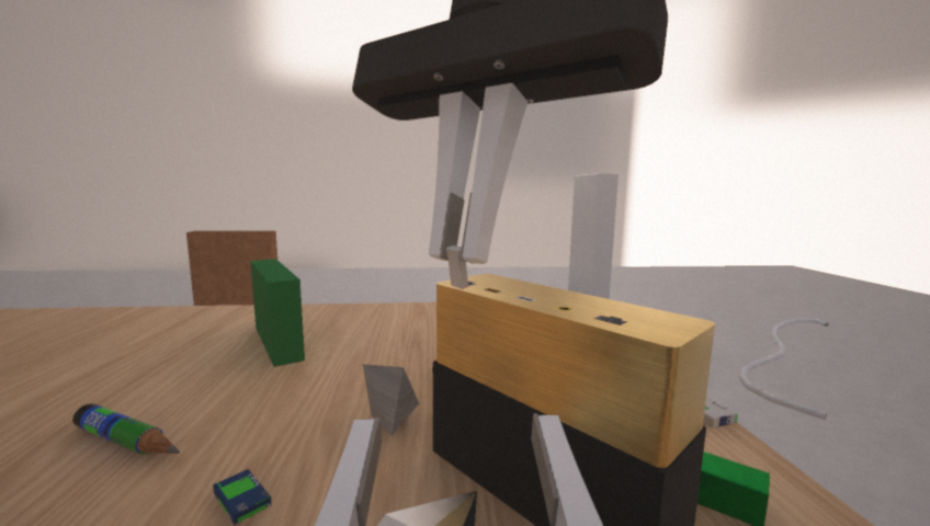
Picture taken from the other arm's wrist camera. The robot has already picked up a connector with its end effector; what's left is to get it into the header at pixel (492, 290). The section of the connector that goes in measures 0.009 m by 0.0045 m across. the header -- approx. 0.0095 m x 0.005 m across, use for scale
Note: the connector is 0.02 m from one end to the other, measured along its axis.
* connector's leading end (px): [459, 286]
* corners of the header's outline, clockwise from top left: [482, 289], [489, 288], [502, 291], [495, 293]
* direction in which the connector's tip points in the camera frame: [0.11, 0.95, 0.30]
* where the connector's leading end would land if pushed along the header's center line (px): [459, 297]
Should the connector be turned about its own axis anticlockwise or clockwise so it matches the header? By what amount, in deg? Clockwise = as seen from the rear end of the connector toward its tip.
Can't tell exactly from this view: somewhere between 2 degrees anticlockwise and 31 degrees anticlockwise. A closer look or another angle would help.
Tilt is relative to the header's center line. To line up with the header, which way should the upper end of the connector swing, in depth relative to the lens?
Away from the lens
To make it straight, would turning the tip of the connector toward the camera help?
Yes
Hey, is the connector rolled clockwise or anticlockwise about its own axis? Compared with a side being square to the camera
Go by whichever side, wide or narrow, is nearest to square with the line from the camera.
anticlockwise
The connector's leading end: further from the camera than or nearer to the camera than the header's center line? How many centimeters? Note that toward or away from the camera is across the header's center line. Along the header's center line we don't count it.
Unclear from this view: probably between 2.30 cm nearer and 1.30 cm nearer. A closer look or another angle would help.
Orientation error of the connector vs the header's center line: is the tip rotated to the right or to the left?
right
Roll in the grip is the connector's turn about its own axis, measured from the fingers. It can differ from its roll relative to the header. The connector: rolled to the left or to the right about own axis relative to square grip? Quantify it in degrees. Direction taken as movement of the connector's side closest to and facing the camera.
Can't tell exactly from this view: somewhere between 44 degrees left and 15 degrees left. I'd look again from closer, or from another side.
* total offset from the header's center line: 2.34 cm
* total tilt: 10 degrees
